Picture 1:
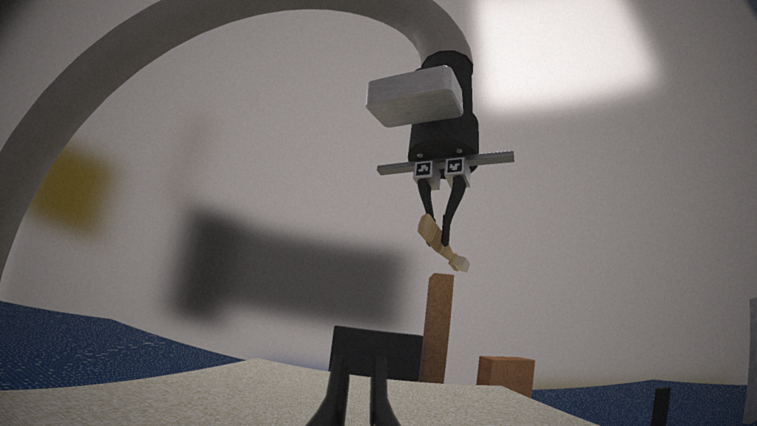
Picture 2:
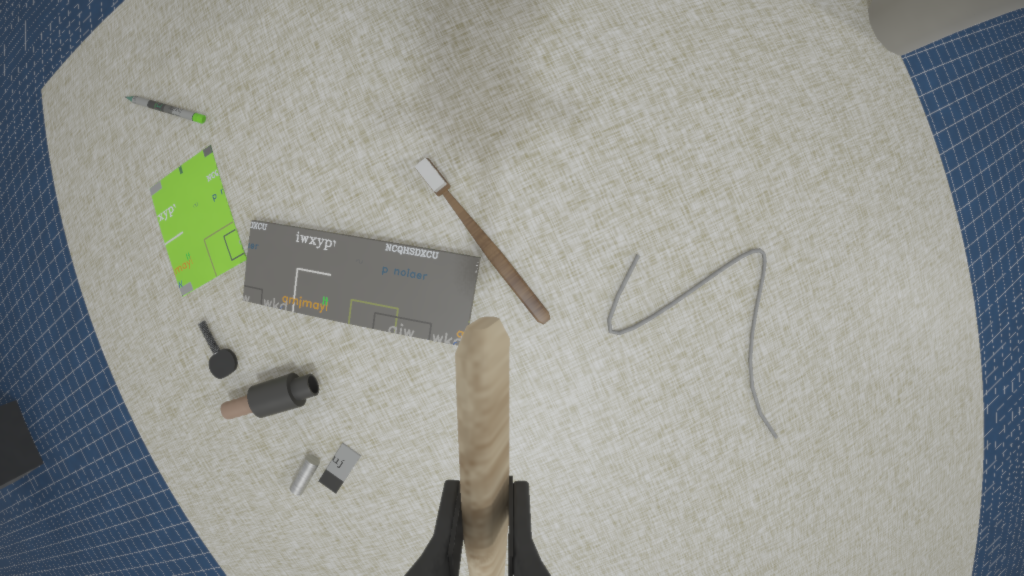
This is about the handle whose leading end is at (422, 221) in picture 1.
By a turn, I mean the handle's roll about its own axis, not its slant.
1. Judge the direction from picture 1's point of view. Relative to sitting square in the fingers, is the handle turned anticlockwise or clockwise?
Clockwise
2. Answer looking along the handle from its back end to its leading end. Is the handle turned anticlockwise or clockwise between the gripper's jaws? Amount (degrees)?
Anticlockwise, 17.0°
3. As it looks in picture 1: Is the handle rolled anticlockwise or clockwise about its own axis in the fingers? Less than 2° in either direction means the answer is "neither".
Clockwise
